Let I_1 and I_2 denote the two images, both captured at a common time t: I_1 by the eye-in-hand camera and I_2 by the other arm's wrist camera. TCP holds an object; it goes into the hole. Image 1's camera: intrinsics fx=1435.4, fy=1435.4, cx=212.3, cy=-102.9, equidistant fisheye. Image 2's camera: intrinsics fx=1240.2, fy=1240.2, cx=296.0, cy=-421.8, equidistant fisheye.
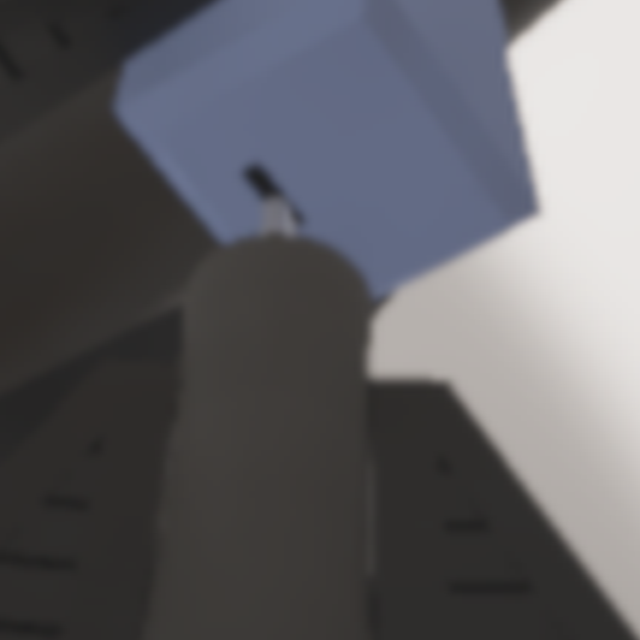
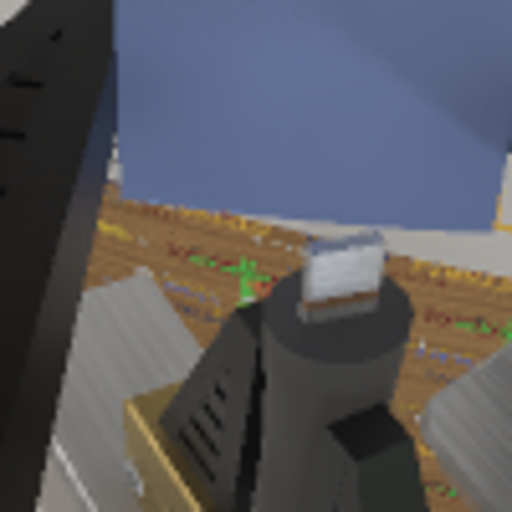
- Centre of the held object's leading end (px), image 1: [284, 234]
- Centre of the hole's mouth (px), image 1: [273, 197]
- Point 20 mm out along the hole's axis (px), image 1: [258, 398]
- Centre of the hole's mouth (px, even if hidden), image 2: [328, 182]
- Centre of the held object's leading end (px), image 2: [346, 243]
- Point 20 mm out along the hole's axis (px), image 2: [310, 370]
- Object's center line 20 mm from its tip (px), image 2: [327, 410]
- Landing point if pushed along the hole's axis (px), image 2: [354, 163]
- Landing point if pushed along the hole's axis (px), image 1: [288, 165]

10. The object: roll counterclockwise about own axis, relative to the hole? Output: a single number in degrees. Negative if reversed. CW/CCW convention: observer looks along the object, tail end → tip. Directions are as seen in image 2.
-22

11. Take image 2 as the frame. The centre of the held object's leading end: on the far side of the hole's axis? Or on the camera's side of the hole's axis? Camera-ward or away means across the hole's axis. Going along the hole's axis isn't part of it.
Far side

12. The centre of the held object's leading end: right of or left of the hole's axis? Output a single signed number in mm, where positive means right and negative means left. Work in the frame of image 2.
2

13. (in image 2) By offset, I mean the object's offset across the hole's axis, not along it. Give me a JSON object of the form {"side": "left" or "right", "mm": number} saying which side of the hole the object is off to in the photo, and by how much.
{"side": "right", "mm": 2}

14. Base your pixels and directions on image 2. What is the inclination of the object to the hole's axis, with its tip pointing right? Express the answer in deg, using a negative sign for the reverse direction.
0

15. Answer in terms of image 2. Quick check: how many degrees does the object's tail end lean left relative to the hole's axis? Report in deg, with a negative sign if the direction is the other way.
0

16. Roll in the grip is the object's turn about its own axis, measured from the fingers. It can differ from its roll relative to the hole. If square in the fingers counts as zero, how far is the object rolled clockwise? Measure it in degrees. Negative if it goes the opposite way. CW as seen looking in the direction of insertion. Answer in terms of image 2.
-14

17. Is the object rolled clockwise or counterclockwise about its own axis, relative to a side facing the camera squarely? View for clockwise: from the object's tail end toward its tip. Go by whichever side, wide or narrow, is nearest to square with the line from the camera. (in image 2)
Clockwise

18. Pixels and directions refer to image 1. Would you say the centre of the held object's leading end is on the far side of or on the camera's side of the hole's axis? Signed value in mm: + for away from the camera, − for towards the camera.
-3

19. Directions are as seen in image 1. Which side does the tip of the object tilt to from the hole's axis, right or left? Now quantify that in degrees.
0 deg
